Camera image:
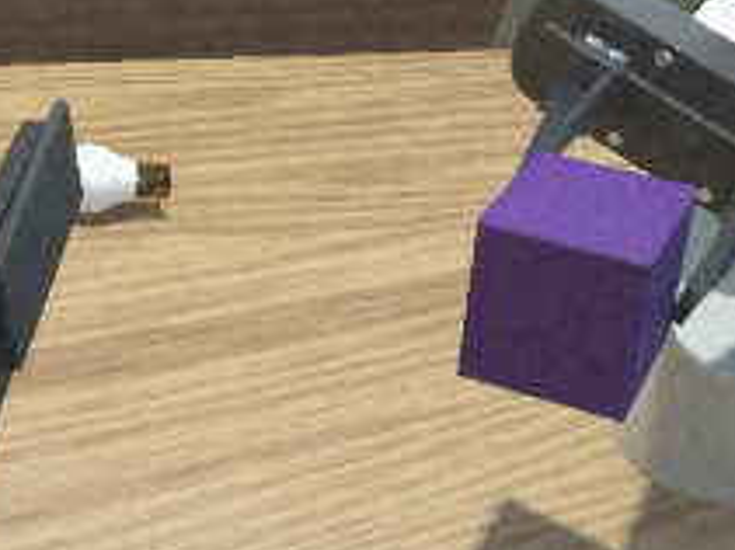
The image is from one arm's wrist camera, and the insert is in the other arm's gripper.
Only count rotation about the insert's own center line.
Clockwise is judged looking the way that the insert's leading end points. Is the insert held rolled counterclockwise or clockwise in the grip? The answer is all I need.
Clockwise
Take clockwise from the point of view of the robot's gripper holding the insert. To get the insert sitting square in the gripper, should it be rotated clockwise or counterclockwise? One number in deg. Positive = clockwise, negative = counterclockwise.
-20
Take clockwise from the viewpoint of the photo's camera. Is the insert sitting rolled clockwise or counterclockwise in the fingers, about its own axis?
Counterclockwise
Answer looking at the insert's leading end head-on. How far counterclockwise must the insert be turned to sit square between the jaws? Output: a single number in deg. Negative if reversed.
-20
